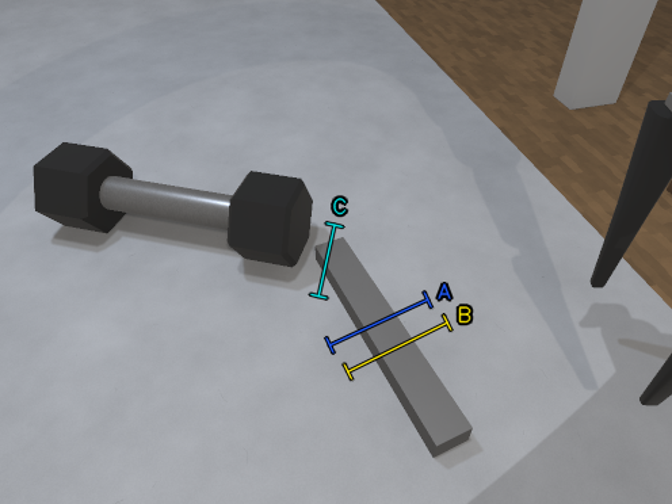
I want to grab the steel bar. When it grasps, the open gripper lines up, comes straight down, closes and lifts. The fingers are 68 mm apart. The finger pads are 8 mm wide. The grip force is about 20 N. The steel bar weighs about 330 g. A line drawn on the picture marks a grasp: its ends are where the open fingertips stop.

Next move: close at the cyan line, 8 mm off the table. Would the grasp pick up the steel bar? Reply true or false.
false
